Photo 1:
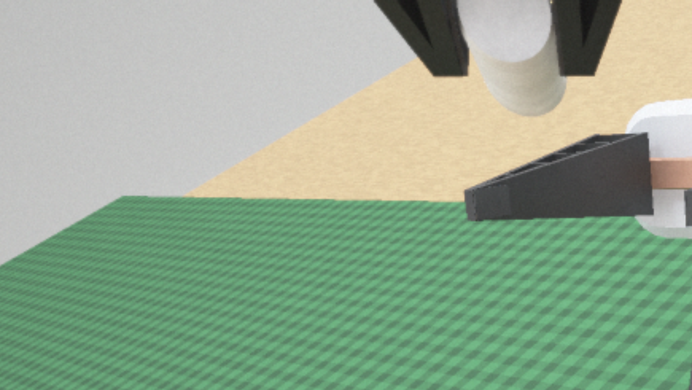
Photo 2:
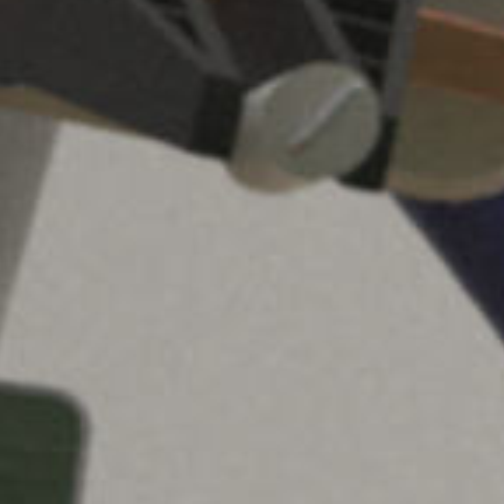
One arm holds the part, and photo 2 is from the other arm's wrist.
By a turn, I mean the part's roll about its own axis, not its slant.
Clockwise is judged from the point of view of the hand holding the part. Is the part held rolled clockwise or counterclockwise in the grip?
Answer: Counterclockwise
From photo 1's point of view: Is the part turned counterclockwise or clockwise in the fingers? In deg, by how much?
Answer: 31 degrees counterclockwise
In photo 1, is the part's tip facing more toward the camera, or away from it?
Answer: Away
